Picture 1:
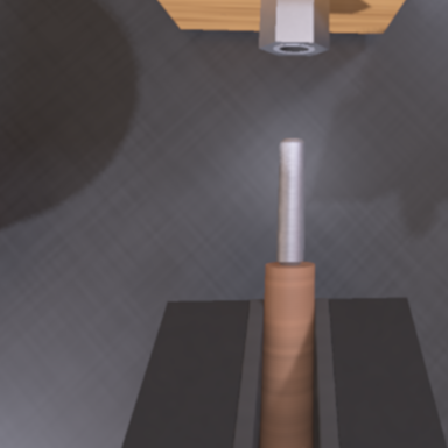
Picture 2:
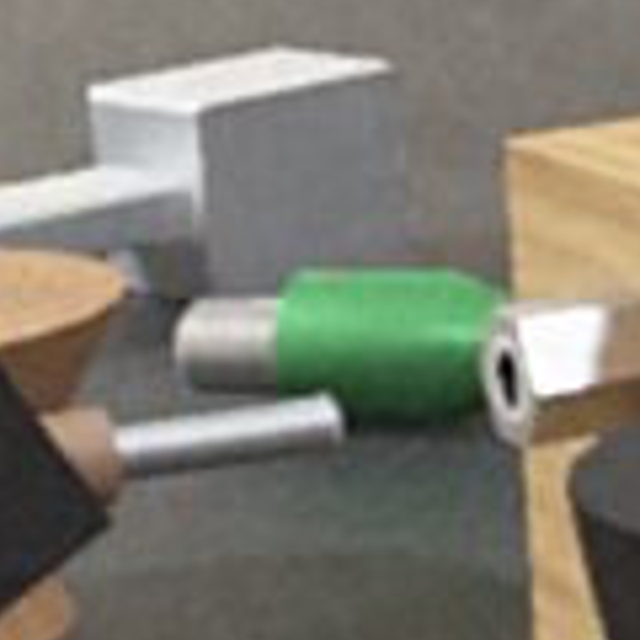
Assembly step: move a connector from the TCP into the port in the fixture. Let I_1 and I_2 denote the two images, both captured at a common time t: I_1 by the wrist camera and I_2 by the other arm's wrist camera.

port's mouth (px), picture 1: (294, 48)
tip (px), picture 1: (292, 139)
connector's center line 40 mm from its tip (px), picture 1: (286, 440)
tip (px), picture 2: (335, 423)
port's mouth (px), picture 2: (509, 378)
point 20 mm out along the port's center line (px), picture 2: (259, 421)
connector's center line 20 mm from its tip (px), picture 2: (79, 461)
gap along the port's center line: 14 mm
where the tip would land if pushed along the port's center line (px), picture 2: (510, 393)
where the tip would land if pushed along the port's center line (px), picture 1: (294, 50)

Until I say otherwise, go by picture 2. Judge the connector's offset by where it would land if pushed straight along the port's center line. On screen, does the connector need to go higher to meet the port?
Yes

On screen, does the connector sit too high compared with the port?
No
